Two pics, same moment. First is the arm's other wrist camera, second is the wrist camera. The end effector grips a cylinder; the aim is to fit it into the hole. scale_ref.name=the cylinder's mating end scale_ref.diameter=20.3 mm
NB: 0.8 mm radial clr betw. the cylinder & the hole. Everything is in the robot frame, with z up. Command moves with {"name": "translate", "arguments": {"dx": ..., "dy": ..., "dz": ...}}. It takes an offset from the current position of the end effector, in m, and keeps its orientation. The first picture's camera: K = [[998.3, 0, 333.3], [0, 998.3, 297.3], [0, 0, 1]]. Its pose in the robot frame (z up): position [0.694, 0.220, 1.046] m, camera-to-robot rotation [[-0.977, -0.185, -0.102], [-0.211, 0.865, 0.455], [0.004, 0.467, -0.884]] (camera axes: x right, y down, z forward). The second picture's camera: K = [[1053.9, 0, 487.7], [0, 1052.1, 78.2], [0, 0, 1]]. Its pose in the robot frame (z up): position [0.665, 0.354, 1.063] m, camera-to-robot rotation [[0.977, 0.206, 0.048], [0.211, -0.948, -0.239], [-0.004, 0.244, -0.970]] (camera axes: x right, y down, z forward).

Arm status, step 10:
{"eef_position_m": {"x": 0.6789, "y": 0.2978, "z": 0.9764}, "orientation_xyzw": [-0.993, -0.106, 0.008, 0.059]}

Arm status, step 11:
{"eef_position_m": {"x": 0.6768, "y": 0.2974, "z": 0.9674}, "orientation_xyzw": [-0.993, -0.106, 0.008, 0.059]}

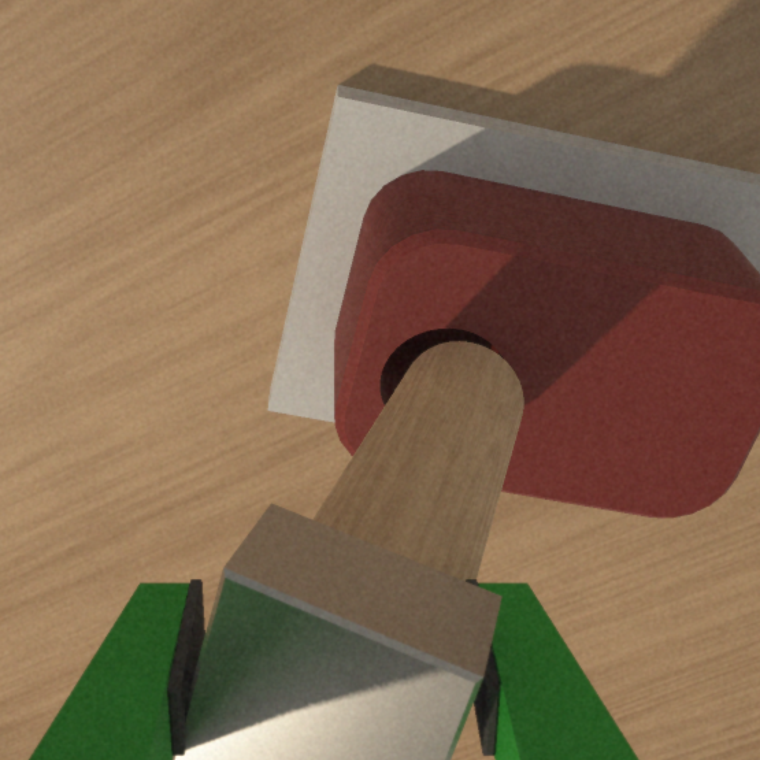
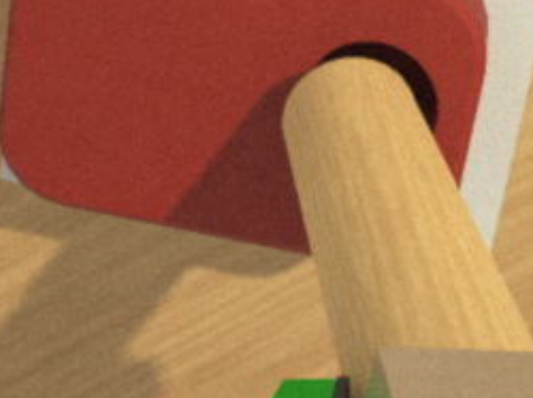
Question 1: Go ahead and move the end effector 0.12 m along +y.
{"name": "translate", "arguments": {"dx": 0.0000, "dy": 0.1200, "dz": 0.0000}}
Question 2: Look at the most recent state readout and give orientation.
[-0.993, -0.106, 0.008, 0.059]
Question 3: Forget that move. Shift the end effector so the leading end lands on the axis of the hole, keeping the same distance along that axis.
{"name": "translate", "arguments": {"dx": 0.0024, "dy": 0.0007, "dz": 0.0000}}
